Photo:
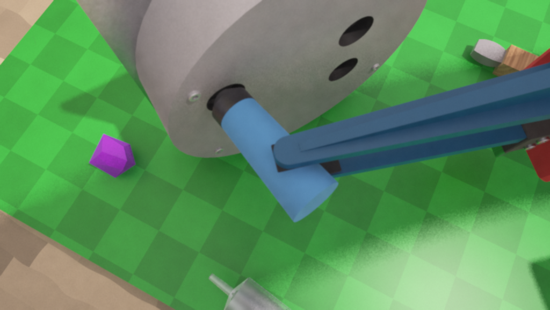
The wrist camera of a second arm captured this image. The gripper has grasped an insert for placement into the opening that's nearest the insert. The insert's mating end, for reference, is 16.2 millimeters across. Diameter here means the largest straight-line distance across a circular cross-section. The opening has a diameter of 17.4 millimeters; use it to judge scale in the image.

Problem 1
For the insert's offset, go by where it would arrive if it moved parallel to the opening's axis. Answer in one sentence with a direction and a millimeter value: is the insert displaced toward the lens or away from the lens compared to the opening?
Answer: It is displaced 7.7 mm toward the lens.
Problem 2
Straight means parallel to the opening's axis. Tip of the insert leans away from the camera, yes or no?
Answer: Yes
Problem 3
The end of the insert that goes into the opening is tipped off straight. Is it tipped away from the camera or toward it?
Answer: away
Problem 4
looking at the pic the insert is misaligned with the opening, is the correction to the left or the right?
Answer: to the right
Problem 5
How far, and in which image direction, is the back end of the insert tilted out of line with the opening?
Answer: 10° to the right
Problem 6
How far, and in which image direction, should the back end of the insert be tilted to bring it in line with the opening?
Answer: 10° to the left
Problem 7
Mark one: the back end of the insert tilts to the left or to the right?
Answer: right
